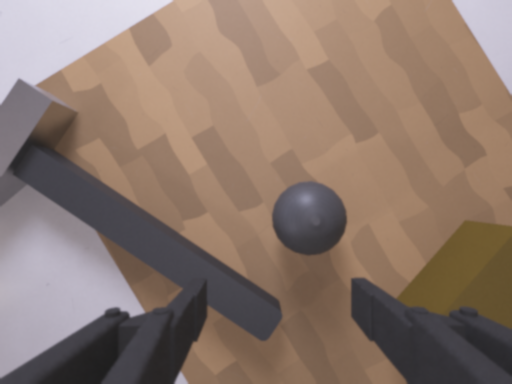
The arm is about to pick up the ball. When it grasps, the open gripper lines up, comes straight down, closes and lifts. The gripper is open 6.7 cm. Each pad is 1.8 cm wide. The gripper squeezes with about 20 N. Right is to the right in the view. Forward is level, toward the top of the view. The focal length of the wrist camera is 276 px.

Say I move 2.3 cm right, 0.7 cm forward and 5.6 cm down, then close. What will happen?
It slips out as the fingers close.

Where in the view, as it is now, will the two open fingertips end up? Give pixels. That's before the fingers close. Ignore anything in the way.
[257, 255] and [357, 255]

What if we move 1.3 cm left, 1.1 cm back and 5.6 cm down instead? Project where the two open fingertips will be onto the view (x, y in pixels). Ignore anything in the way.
[202, 283] and [302, 282]

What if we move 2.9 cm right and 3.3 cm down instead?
[266, 276] and [380, 276]
